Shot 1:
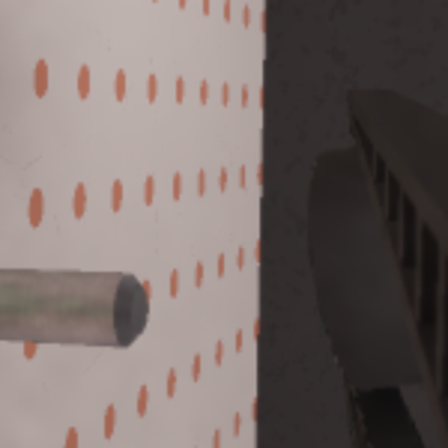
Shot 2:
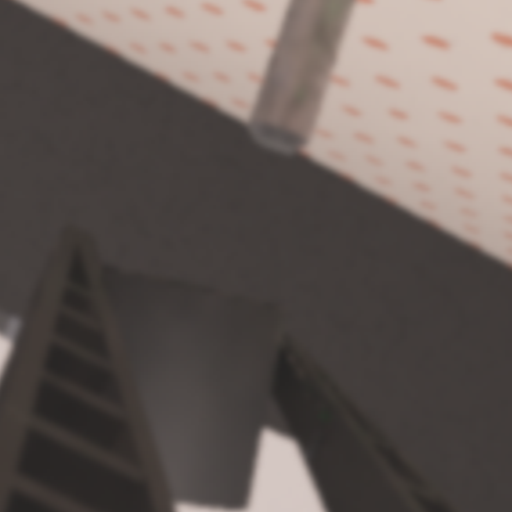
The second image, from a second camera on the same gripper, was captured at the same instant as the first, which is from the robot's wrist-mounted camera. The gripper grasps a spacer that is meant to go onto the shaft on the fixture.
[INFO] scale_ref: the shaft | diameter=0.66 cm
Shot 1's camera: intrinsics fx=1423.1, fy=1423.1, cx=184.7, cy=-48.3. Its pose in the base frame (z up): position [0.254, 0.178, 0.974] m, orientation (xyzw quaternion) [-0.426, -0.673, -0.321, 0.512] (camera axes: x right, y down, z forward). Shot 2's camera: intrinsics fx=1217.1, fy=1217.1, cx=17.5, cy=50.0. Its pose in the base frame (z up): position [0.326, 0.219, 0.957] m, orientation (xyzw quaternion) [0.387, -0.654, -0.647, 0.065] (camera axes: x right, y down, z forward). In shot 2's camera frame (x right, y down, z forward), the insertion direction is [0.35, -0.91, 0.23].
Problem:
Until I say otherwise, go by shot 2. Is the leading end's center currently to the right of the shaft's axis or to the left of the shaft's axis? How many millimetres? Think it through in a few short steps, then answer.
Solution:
Leading end at (184, 284), shaft at (274, 144)
Gap along the axis ≈ 15.3 mm
Pushed straight on, it lands at (227, 157)
Its miss has a component of 40.4 px to the left
Scale that way ≈ 9.4 px/mm
Offset = 40.4 / 9.4 = 4.3 mm
Final answer: left, 4.3 mm

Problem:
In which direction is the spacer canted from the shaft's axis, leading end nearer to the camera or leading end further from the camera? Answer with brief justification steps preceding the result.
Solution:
If it were straight, the spacer would be seen about 84° from end-on
It's seen about 89° from end-on
Its back end leans 89 - 84 = 5° further from the camera, so its leading end points nearer to the camera
Final answer: nearer

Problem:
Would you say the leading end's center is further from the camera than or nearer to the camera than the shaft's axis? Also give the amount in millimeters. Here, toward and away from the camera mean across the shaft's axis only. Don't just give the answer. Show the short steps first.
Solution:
Shot 2: leading end at (184, 284), shaft at (274, 144)
Shot 1: leading end at (342, 267), shaft at (139, 310)
Let g be the gap along the axis, d the offset away from shot 2's camera, and s the offset to the right in shot 2
s ≈ -4.3 mm
In shot 2 it looks 17.9 mm out along the axis: 0.97 g + 0.23 d = 17.9
In shot 1 it looks -4.9 mm across the axis (down is positive): -0.61 d - 0.79 s = -4.9
Solving: g = 15.2 mm, d = 13.6 mm
Final answer: further, 13.6 mm

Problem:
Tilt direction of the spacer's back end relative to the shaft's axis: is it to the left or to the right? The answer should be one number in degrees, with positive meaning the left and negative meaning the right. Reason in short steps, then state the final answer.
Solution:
Leading end at (184, 284)
10 mm back along its center line: (166, 375)
If it were straight, that would be at (155, 371)
The difference has a component of 12.1 px to the right
At about 9.3 px/mm, that's 12.1 / 9.3 = 1.3 mm
Its back end leans asin(1.3 / 10) = 7° that way, so its leading end points to the left
Final answer: -7
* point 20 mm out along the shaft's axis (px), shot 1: (356, 320)
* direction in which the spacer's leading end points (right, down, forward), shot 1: [-0.93, 0.20, 0.32]
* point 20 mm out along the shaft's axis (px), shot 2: (213, 331)
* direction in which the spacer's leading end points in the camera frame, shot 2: [0.22, -0.96, 0.17]
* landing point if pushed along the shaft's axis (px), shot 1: (193, 262)
